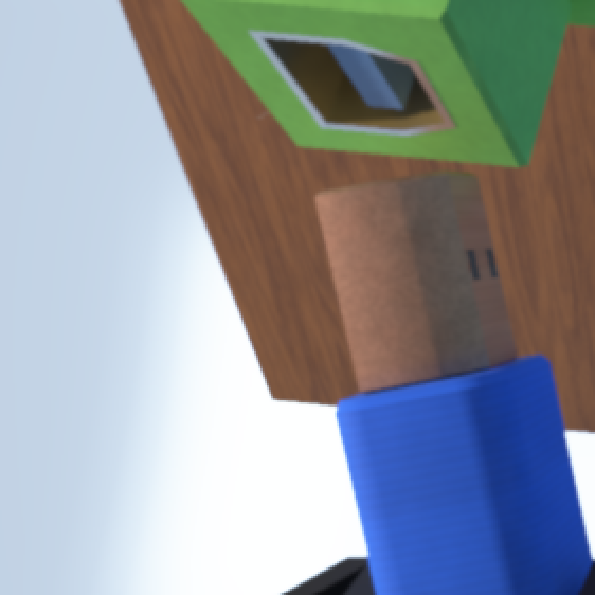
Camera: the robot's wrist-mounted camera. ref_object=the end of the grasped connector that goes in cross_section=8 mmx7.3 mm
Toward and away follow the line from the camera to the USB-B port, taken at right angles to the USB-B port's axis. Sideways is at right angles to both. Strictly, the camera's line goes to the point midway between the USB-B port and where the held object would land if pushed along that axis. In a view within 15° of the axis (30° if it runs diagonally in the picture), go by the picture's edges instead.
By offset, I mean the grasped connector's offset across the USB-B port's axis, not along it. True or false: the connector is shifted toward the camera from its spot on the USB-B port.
False
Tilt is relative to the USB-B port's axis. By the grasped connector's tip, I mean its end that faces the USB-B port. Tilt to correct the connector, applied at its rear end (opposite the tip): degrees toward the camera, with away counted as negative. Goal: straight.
19°
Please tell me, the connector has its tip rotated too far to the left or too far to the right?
Too far to the left.
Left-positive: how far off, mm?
-4 mm
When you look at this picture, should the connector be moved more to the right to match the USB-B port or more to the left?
left
